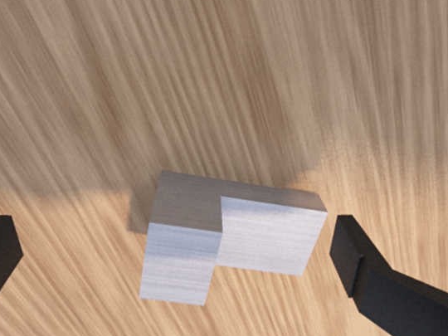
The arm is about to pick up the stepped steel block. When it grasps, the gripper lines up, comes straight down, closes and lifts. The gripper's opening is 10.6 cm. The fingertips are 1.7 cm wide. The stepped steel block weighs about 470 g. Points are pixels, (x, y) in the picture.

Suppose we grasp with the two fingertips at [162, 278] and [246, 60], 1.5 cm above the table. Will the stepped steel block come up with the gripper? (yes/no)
yes
